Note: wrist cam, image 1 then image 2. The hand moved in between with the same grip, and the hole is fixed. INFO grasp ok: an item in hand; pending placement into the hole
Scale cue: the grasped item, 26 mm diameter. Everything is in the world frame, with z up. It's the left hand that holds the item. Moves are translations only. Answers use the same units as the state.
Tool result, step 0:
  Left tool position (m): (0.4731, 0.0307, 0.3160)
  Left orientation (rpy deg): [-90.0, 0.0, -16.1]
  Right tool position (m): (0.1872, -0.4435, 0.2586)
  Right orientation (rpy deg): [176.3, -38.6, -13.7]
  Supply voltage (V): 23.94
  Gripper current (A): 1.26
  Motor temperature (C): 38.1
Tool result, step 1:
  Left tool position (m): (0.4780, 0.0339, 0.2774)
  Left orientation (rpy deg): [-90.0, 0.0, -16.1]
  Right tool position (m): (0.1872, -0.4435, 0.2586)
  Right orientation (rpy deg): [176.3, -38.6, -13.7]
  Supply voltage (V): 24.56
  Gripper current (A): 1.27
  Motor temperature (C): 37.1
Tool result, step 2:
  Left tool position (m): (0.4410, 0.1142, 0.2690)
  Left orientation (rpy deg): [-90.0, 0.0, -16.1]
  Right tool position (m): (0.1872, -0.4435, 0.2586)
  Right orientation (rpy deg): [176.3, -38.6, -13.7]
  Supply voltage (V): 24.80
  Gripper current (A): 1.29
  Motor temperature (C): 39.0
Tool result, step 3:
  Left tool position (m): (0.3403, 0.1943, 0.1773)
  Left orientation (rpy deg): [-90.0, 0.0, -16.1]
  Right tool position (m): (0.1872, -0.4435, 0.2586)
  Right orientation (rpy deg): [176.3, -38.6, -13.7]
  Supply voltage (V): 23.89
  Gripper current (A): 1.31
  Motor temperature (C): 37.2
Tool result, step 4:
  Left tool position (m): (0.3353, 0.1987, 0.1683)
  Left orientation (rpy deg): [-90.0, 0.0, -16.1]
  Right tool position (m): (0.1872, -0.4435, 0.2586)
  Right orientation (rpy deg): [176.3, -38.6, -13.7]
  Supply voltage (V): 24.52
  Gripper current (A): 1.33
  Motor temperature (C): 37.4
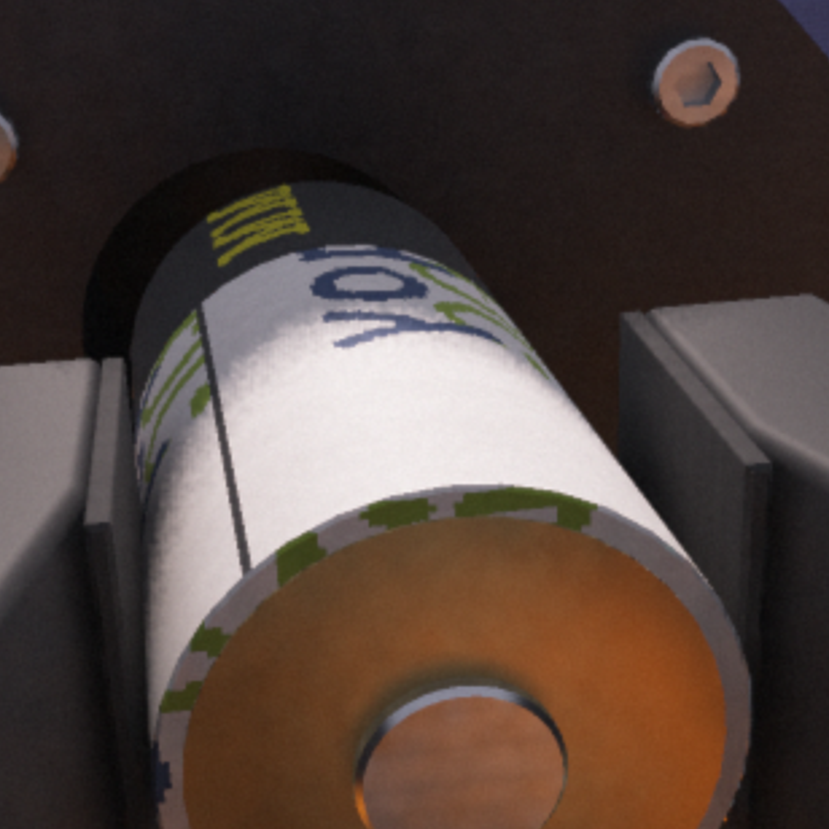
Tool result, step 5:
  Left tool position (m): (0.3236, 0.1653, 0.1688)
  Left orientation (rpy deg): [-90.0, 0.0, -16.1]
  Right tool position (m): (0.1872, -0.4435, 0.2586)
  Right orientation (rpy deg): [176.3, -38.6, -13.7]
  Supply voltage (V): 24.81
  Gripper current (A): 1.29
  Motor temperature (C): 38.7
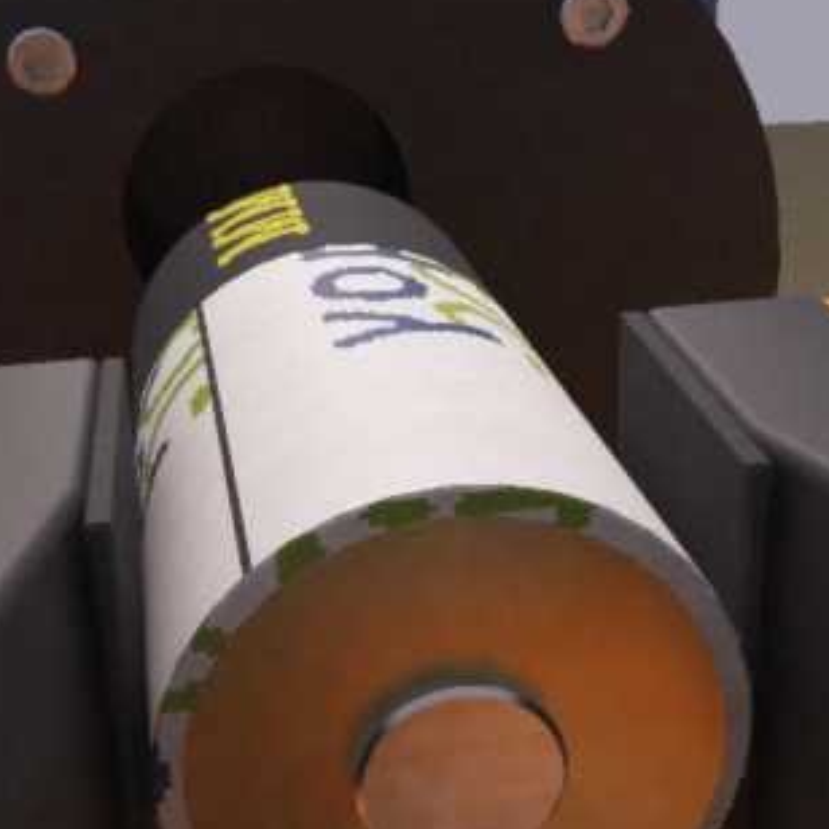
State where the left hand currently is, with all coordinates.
(0.3236, 0.1653, 0.1688)
